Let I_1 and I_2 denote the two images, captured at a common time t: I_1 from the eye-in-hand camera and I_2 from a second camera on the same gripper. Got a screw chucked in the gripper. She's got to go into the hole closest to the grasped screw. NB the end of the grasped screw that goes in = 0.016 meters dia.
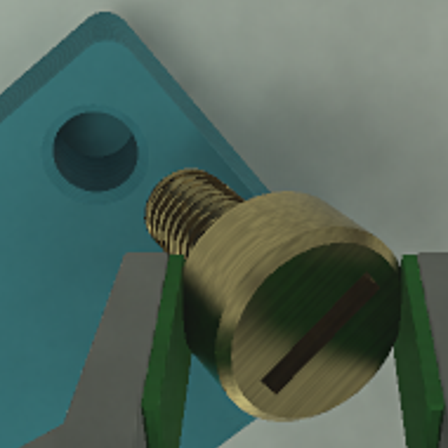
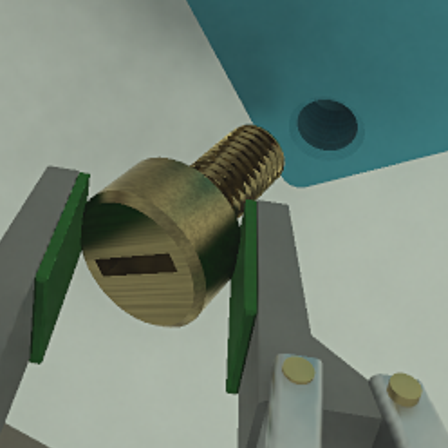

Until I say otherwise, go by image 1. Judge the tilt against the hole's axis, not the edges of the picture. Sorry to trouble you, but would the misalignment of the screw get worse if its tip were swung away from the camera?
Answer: No
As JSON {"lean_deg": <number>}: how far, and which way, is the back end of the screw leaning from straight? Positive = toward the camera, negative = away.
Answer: {"lean_deg": -1.6}
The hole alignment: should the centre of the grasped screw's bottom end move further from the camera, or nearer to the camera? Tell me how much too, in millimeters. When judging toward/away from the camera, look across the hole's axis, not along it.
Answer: nearer, 4 mm
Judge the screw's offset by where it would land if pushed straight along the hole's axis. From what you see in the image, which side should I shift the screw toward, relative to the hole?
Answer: The left
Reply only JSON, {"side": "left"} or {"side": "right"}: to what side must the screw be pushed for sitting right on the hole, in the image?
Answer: {"side": "left"}
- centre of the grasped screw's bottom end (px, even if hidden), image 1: (185, 209)
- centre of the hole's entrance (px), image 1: (95, 156)
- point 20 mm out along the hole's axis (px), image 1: (96, 194)
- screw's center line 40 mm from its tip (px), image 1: (293, 308)
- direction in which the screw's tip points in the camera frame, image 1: [-0.48, -0.45, 0.75]
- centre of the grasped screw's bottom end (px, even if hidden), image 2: (256, 152)
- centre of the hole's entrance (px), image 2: (326, 129)
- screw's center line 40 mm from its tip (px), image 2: (159, 242)
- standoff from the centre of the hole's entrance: 22 mm
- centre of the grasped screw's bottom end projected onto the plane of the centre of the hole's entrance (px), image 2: (273, 105)
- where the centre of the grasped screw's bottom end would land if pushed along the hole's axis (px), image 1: (175, 166)
